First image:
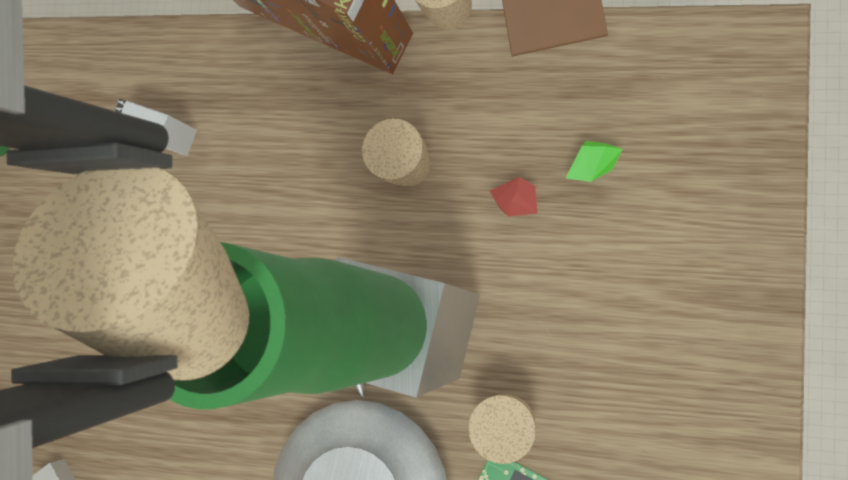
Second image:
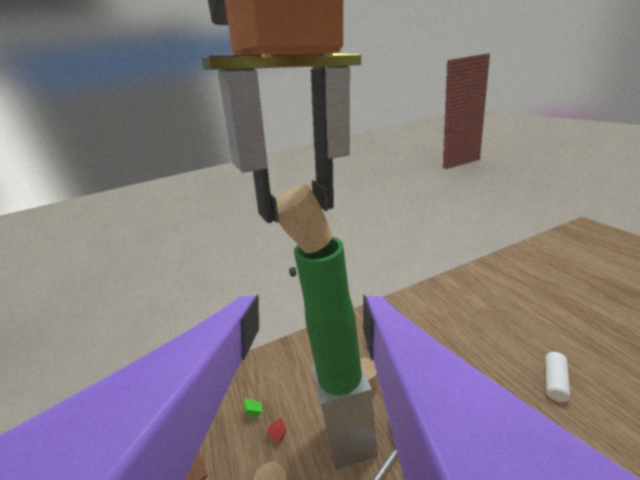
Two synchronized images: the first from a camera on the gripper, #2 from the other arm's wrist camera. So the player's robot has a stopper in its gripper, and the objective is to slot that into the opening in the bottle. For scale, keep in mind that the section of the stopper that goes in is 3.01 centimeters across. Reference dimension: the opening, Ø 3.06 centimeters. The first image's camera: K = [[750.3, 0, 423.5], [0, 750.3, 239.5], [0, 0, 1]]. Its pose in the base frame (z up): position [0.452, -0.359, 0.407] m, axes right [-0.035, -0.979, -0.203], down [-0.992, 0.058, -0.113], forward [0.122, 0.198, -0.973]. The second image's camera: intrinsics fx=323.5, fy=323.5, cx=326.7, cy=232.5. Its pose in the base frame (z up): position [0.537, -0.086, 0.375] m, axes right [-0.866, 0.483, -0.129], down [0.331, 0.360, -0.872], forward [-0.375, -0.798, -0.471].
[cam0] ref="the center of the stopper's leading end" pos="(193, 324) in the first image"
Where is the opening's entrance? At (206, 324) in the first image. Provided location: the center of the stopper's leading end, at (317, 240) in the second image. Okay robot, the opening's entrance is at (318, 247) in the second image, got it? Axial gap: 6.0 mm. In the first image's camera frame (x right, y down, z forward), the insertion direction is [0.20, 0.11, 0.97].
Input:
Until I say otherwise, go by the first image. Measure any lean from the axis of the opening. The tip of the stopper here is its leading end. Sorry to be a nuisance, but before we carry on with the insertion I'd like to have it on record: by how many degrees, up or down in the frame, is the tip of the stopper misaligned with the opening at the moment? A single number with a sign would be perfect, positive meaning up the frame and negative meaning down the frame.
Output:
-20°
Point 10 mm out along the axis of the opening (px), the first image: (183, 324)
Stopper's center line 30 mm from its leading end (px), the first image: (129, 265)
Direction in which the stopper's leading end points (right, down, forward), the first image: [0.11, 0.45, 0.89]
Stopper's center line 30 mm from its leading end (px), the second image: (296, 209)
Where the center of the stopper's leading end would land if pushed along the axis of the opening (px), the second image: (318, 247)
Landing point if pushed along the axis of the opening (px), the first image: (206, 324)
